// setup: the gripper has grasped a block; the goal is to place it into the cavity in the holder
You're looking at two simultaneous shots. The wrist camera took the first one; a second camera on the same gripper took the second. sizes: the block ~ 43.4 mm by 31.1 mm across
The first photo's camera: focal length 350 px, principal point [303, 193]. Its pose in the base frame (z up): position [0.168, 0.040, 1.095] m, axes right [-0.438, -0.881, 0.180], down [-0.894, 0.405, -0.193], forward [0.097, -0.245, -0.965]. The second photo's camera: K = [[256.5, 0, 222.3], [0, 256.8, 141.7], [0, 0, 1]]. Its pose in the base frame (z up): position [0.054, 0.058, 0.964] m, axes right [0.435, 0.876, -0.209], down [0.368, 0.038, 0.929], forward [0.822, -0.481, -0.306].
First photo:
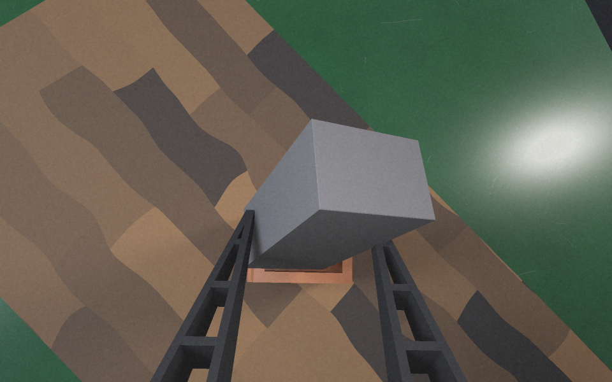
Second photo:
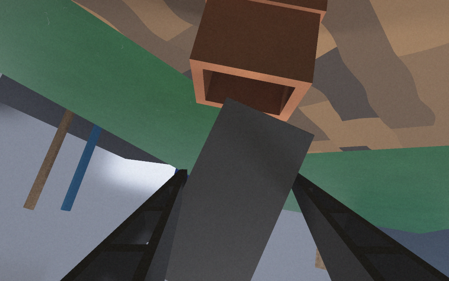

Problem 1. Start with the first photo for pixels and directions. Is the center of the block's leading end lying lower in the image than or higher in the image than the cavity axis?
Higher

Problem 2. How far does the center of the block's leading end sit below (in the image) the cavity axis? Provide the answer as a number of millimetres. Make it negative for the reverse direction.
-1

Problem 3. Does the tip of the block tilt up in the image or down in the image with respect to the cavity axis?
Down

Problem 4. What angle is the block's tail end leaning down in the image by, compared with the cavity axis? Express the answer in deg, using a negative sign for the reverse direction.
-12

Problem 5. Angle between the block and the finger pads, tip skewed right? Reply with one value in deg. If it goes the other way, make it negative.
-24

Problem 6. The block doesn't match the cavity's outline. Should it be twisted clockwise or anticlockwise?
clockwise

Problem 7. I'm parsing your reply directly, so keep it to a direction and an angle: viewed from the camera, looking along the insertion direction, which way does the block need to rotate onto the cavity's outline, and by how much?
clockwise 2°
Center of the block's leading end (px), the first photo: [283, 239]
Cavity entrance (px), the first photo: [304, 243]
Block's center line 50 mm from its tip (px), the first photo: [326, 207]
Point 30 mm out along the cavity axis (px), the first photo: [316, 240]
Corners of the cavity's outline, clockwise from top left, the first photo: [267, 213], [342, 217], [342, 273], [264, 271]
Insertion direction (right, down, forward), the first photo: [-0.18, 0.19, 0.96]
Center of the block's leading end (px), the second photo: [266, 122]
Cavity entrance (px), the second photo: [245, 94]
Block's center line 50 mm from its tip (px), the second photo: [225, 211]
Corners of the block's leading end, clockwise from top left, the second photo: [226, 96], [314, 134], [299, 143], [229, 112]
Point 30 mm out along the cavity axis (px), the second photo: [234, 147]
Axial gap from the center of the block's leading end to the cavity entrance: 13 mm
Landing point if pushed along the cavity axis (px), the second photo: [270, 100]
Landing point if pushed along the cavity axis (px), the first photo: [281, 241]
